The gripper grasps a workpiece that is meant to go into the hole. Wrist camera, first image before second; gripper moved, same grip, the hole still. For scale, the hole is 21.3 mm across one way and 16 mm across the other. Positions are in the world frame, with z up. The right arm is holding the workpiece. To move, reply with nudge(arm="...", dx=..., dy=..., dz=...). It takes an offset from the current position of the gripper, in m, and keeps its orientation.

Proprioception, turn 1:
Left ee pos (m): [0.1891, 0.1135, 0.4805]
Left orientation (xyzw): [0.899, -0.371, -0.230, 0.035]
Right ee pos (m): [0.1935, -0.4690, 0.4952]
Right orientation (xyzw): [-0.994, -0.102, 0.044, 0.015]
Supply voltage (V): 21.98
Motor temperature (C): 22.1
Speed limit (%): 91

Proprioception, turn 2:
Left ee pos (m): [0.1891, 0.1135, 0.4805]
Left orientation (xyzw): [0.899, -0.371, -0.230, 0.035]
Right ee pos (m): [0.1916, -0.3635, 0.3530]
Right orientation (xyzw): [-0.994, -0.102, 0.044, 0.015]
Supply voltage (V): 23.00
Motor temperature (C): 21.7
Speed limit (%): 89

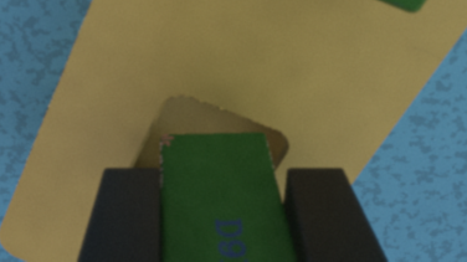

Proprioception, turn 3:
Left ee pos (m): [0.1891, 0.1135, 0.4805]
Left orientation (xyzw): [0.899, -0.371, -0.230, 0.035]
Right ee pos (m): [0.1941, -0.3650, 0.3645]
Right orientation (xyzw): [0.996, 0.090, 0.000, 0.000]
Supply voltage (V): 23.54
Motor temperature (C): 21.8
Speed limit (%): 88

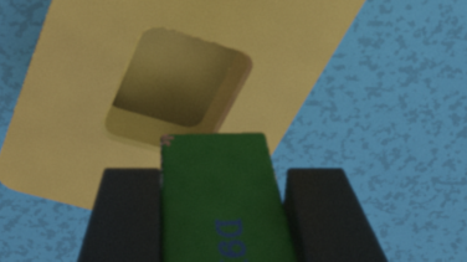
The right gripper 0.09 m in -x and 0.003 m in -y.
nudge(arm="right", dx=-0.0900, dy=-0.0030, dz=0.0000)
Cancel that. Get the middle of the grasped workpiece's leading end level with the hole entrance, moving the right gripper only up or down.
nudge(arm="right", dx=0.0000, dy=0.0000, dz=-0.0139)
